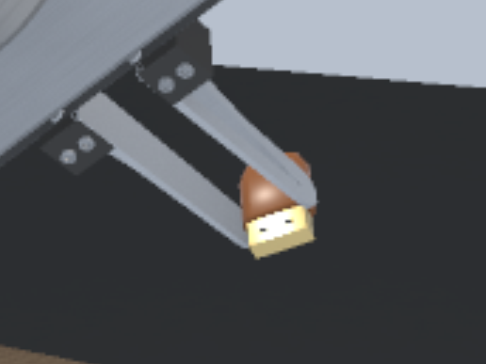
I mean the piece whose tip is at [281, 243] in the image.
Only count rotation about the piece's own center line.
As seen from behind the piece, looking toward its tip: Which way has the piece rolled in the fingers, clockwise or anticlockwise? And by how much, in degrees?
Anticlockwise, 18 degrees

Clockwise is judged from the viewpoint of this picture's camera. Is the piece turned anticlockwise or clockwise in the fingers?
Clockwise

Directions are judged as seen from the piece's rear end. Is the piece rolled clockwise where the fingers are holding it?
No
